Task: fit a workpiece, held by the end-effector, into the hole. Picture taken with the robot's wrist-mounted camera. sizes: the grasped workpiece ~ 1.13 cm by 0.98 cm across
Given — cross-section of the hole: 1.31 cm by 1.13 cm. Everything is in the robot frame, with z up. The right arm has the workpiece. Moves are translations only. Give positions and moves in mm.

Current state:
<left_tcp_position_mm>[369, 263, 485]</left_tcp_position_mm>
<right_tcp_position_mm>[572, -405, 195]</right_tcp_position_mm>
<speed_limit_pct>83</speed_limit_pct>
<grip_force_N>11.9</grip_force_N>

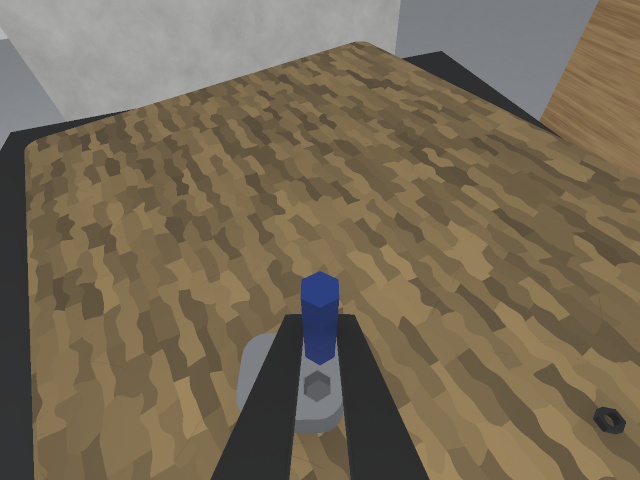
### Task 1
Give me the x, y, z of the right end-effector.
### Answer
[572, -405, 195]
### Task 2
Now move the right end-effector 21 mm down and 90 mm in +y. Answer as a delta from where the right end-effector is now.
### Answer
[0, 90, -21]
